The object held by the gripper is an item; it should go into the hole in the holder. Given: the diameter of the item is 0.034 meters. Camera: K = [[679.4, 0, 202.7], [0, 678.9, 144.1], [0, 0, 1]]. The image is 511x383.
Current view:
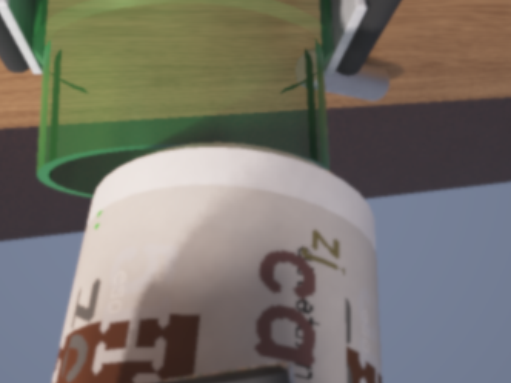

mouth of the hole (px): (184,180)
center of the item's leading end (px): (232,211)
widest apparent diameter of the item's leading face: 244 px
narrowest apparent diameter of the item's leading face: 119 px
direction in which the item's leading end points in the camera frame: [0.10, -0.82, 0.56]
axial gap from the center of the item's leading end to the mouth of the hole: 5.7 mm
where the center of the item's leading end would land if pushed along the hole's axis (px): (231,167)
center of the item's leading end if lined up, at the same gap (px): (184,221)
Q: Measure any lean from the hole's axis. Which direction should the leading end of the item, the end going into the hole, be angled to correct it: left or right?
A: left
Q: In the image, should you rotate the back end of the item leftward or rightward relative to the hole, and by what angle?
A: Rightward, 6°
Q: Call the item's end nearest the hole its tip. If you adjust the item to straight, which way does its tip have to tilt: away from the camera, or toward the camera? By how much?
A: Toward the camera, 20 degrees
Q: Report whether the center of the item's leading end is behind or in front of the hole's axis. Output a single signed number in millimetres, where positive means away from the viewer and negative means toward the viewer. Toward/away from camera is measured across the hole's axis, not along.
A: -7.8
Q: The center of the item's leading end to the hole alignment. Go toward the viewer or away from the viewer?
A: away
